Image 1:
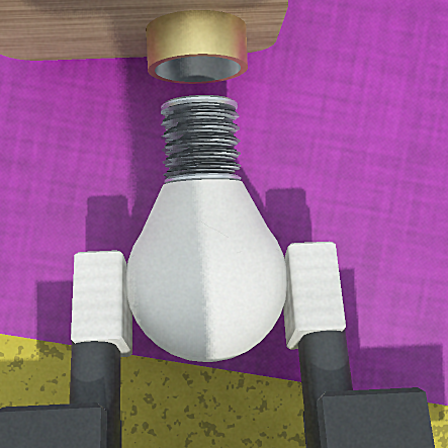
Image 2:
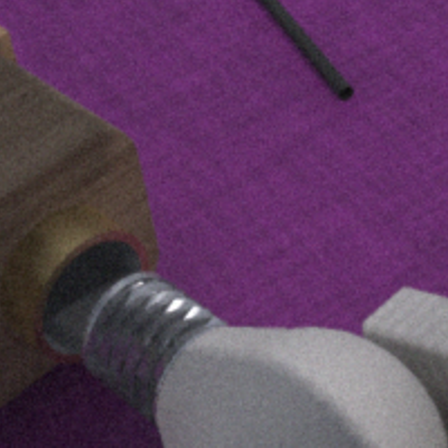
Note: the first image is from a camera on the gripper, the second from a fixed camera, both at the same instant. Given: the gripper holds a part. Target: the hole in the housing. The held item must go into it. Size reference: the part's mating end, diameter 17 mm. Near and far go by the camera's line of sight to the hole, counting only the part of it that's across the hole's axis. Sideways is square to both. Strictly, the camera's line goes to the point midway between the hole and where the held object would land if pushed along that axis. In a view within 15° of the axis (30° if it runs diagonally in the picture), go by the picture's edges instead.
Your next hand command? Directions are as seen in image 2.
It's lined up and straight, so push it straight in.
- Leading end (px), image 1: (199,104)
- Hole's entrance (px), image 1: (197,70)
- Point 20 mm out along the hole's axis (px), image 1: (201,164)
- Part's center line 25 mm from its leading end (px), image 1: (204,221)
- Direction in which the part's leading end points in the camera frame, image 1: [-0.04, -1.00, -0.01]
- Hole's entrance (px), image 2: (93,297)
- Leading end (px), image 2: (124,322)
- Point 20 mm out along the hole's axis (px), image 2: (183,367)
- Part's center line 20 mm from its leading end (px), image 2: (219,395)
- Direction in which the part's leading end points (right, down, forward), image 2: [-0.67, -0.31, 0.67]
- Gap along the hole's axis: 0.0072 m
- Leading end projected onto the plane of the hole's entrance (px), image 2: (93,298)
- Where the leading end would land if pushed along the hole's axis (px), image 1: (197,70)
